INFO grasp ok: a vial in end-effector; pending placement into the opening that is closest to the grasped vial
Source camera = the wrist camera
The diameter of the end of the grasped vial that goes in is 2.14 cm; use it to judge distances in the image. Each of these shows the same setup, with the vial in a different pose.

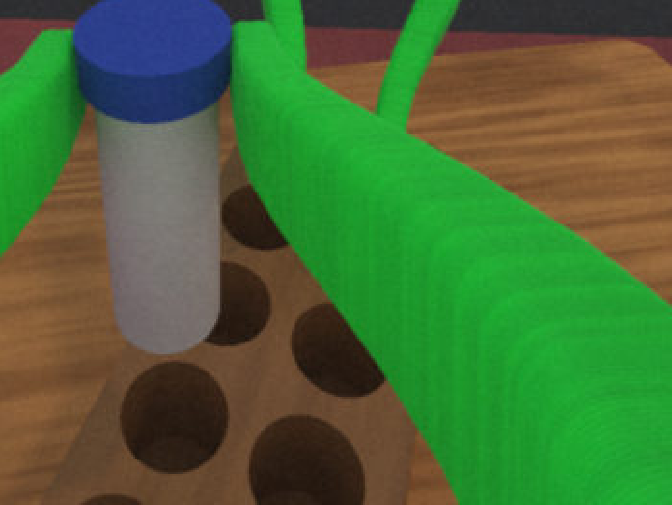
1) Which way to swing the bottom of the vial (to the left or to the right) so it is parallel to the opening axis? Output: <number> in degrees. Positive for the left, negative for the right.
2
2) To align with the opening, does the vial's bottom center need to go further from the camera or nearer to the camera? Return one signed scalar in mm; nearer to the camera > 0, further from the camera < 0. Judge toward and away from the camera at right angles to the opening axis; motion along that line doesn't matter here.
3.8
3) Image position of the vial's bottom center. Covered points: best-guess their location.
[167, 306]
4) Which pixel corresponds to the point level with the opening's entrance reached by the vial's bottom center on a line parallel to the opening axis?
[167, 396]

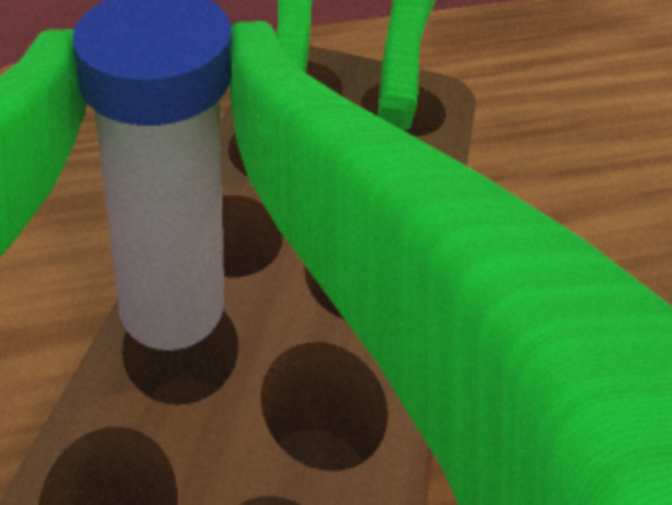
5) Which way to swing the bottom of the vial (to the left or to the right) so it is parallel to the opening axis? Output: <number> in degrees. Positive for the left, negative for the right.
0
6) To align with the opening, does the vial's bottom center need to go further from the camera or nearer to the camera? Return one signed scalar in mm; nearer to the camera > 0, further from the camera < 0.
5.3
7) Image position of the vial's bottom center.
[171, 302]
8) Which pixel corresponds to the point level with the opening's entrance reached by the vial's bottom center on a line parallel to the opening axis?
[172, 321]

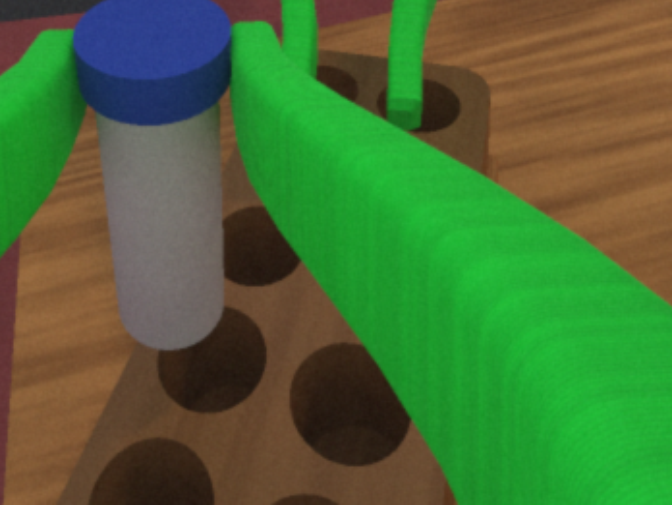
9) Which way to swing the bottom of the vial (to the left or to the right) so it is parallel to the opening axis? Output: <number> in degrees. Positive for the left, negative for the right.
-7
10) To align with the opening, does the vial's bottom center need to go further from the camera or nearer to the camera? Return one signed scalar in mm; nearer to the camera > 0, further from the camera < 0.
2.4
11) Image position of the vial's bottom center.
[171, 302]
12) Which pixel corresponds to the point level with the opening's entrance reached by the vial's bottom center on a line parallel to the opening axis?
[184, 353]

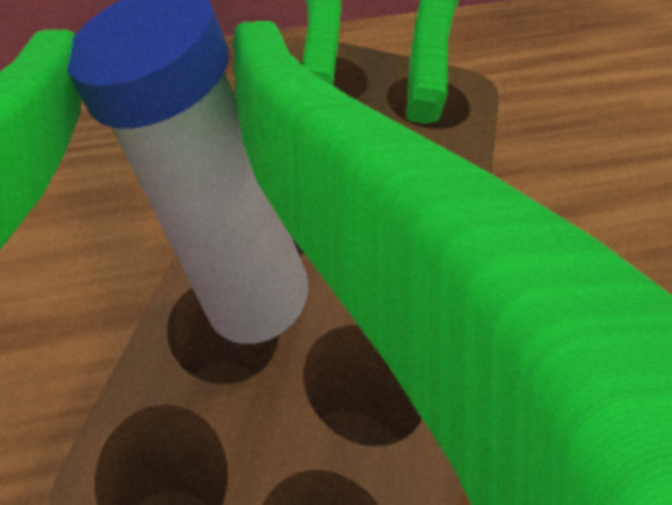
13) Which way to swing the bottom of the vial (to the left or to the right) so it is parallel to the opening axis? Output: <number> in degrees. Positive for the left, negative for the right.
17
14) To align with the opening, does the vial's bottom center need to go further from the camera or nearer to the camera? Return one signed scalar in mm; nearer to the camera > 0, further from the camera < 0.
0.0
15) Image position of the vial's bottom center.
[257, 295]
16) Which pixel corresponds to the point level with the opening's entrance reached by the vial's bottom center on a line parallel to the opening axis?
[257, 328]
